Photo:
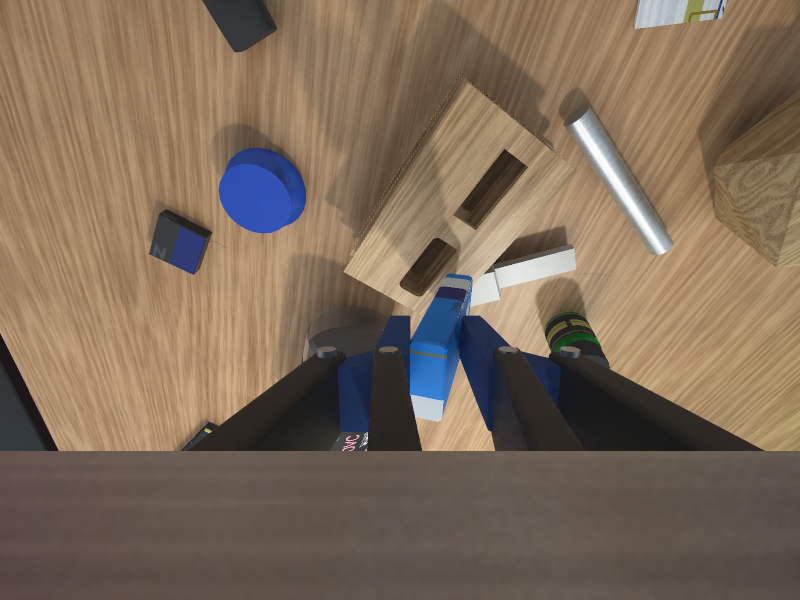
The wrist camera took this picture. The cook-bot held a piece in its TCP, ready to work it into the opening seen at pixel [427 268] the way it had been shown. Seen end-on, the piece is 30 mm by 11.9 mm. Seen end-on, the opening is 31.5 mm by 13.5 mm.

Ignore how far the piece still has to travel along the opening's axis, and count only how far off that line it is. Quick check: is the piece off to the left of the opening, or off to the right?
It's off to the right.
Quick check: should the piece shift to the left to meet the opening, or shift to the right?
It should shift to the left.
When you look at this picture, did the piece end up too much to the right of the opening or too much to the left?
right
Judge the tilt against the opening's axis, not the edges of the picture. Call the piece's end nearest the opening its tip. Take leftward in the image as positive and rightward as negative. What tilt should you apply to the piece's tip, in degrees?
13°
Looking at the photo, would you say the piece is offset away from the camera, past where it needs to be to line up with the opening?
Yes
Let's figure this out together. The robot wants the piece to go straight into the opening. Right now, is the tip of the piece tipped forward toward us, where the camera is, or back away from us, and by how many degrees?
Back away from us, 12 degrees.
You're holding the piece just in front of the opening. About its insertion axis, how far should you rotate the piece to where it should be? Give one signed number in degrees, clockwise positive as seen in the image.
+34°
